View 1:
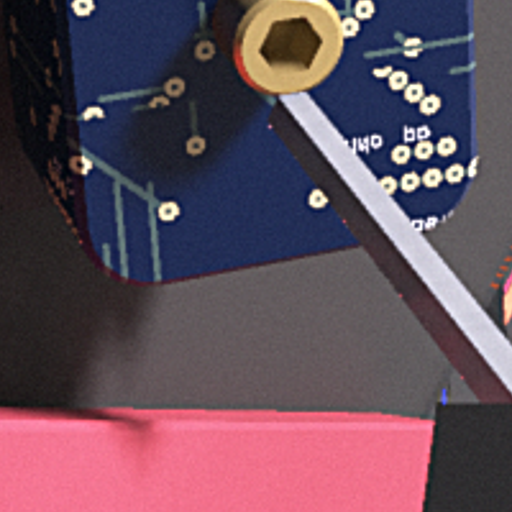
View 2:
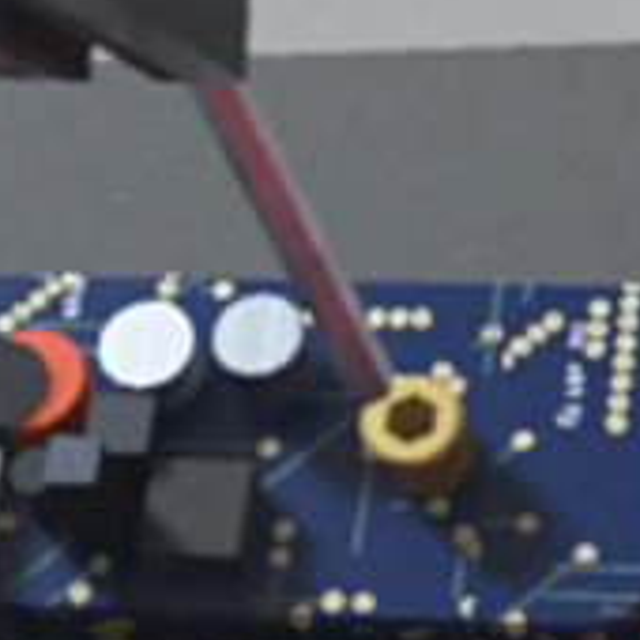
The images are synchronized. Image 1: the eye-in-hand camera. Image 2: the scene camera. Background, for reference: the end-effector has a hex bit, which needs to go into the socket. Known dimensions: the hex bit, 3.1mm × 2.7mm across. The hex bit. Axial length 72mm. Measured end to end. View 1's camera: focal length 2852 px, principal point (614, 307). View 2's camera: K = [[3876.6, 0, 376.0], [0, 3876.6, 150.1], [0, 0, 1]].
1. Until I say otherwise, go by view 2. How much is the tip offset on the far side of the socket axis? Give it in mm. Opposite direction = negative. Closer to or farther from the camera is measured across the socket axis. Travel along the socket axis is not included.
-2.7
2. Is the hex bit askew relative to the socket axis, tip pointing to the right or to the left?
Right
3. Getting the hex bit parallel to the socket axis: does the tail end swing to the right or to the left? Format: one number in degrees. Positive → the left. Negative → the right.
-3
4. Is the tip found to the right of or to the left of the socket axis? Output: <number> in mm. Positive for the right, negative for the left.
-1.5
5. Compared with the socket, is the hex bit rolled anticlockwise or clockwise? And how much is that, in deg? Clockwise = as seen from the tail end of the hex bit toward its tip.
0°
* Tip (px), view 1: (292, 115)
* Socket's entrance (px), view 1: (290, 46)
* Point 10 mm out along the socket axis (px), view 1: (344, 108)
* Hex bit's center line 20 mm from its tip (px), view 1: (399, 251)
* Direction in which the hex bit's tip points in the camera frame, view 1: [-0.37, -0.40, 0.84]
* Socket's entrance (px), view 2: (411, 418)
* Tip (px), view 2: (373, 386)
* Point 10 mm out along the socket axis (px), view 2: (381, 343)
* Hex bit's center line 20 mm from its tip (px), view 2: (293, 231)
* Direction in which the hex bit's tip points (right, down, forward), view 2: [0.24, 0.51, 0.83]
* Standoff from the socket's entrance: 10.0 mm
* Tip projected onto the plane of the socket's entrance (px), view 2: (403, 460)
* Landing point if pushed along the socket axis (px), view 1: (240, 52)
